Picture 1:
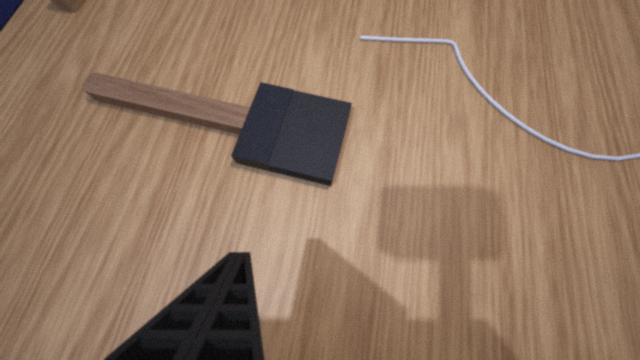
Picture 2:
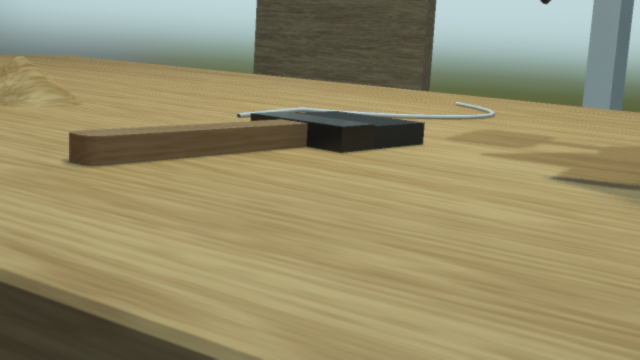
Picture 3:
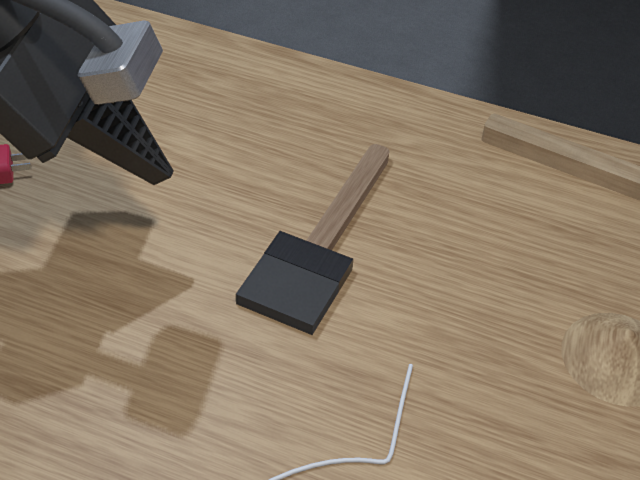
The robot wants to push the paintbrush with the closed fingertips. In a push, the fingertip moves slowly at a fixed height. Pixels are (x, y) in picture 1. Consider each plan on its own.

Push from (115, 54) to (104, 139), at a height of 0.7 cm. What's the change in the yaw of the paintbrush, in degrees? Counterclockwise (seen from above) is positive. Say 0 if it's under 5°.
28

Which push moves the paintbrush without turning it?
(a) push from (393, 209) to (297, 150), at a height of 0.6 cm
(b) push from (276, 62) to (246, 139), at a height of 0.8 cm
(a)

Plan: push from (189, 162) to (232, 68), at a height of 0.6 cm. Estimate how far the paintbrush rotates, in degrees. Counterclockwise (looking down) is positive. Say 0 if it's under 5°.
-37

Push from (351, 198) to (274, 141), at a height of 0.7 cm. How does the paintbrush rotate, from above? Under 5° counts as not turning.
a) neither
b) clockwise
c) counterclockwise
a

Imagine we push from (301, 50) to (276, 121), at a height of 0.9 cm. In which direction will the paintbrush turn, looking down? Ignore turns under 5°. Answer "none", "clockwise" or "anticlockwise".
clockwise

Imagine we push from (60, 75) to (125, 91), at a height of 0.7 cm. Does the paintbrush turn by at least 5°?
No.
